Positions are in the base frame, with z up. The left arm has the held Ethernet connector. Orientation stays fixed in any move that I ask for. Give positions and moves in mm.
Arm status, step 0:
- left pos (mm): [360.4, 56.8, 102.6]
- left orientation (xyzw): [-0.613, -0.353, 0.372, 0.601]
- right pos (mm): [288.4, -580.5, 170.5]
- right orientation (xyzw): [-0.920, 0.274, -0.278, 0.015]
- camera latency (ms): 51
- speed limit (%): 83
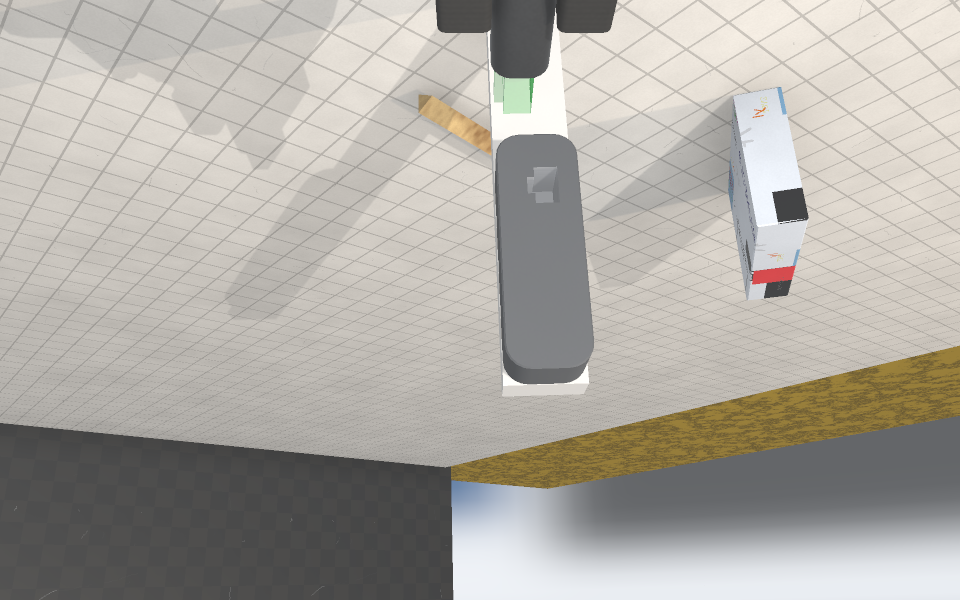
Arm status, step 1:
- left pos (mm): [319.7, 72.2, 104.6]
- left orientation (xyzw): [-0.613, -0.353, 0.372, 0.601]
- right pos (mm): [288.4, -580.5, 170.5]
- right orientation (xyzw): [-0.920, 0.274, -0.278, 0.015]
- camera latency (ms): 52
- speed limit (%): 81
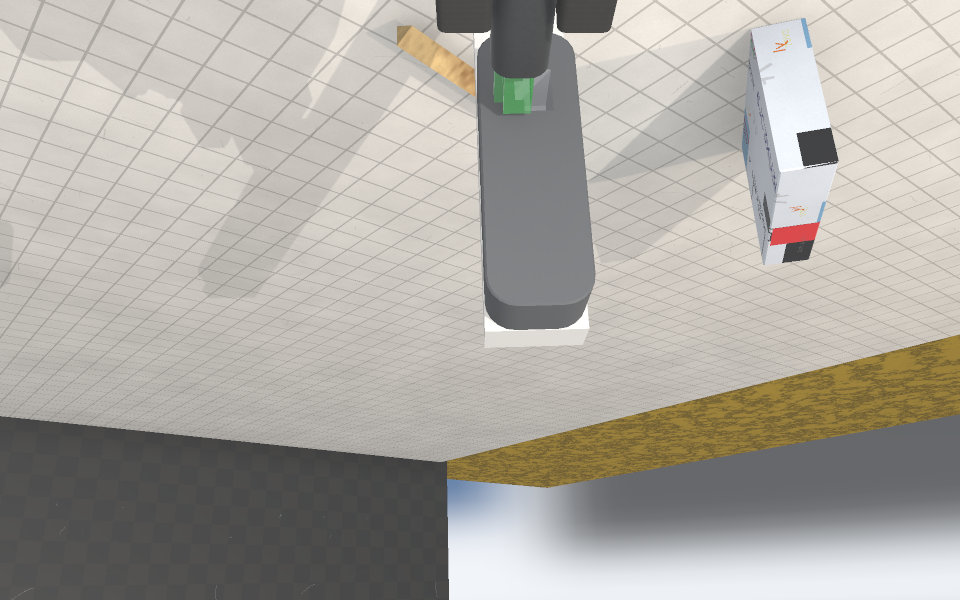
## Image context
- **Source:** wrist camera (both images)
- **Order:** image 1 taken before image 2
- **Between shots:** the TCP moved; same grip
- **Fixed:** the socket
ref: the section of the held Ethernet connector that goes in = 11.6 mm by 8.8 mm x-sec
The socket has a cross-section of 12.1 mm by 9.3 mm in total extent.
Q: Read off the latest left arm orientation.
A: [-0.613, -0.353, 0.372, 0.601]

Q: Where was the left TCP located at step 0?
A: [360.4, 56.8, 102.6]

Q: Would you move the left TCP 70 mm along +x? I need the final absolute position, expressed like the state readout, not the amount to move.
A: [389.7, 72.2, 104.6]
